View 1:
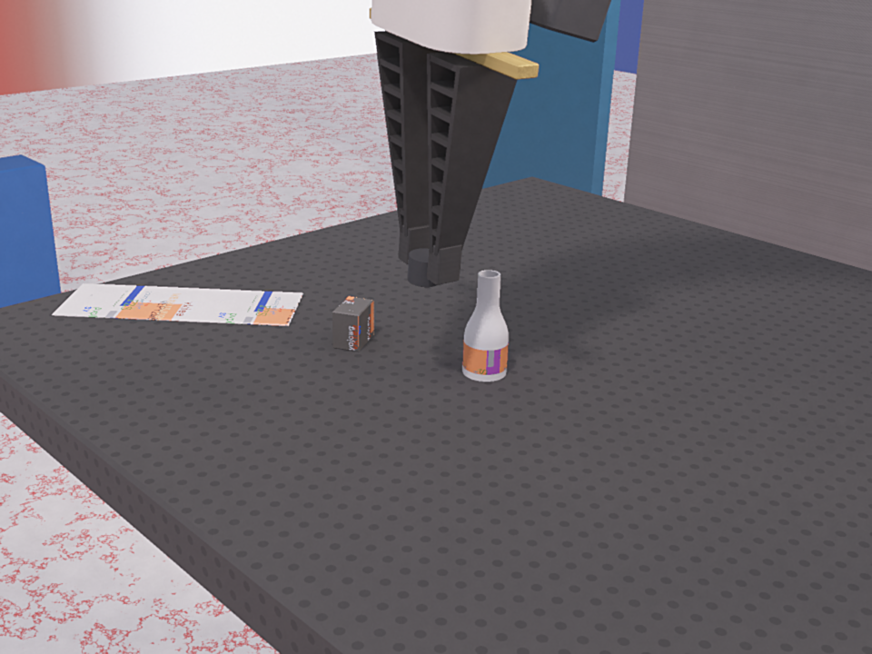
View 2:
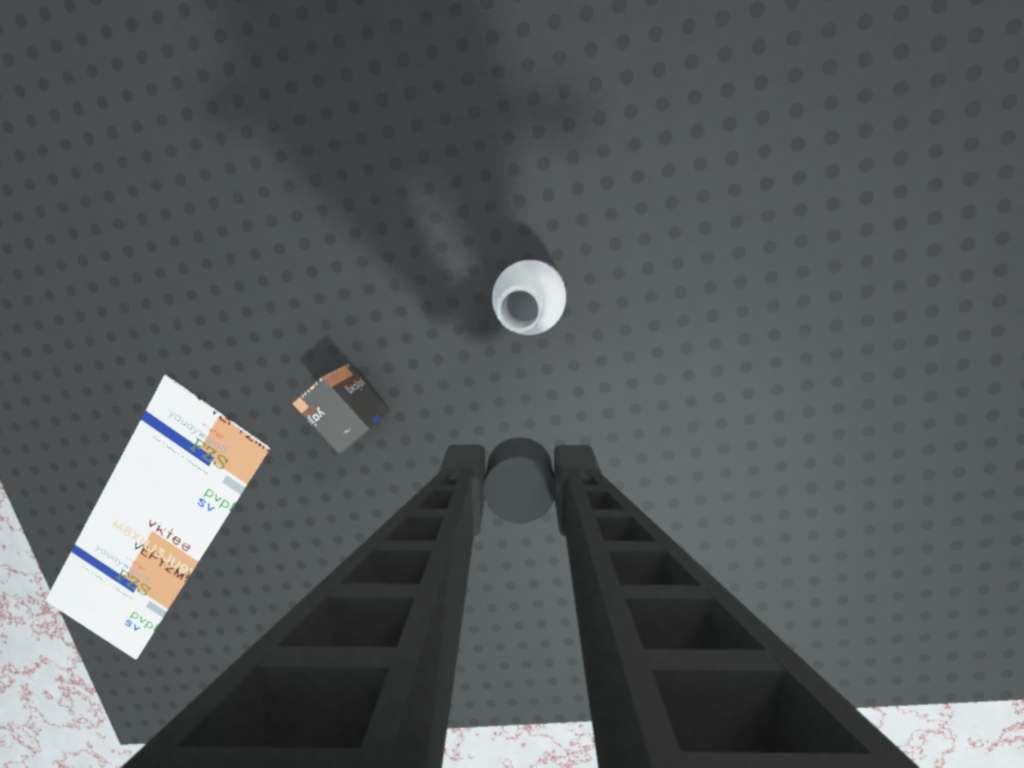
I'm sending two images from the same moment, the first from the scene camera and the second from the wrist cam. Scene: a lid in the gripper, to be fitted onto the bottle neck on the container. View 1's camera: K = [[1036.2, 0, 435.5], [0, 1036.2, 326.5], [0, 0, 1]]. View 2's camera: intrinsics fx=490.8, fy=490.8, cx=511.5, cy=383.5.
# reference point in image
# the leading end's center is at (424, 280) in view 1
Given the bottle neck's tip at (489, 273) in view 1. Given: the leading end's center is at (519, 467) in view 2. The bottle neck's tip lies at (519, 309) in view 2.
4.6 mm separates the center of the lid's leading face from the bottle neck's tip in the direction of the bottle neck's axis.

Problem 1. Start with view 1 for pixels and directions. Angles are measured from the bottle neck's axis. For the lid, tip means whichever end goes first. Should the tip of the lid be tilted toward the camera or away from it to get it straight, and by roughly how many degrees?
Toward the camera, 4.0°
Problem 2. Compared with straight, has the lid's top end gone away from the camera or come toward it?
Toward
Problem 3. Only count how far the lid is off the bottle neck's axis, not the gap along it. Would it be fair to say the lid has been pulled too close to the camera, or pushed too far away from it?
pulled
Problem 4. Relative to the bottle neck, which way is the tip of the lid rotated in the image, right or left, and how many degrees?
Left, 2.9 degrees
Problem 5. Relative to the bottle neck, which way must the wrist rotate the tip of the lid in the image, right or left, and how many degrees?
Right, 2.9 degrees
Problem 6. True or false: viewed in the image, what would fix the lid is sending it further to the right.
True
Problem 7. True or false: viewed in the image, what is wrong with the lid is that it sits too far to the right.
False
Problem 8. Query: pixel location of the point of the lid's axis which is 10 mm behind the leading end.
(425, 262)
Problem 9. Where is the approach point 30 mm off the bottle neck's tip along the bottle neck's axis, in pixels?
(492, 221)
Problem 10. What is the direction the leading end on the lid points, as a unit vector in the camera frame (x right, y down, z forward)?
[-0.08, 0.88, 0.46]
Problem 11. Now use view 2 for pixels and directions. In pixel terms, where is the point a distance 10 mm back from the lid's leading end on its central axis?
(519, 483)
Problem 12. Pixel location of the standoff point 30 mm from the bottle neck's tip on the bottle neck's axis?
(507, 324)
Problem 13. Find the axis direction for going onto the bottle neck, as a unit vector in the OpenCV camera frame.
[0.10, -0.25, 0.96]
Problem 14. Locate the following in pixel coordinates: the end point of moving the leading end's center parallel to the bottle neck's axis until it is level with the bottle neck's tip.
(520, 460)
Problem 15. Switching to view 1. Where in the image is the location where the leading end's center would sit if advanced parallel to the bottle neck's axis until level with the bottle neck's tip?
(424, 288)
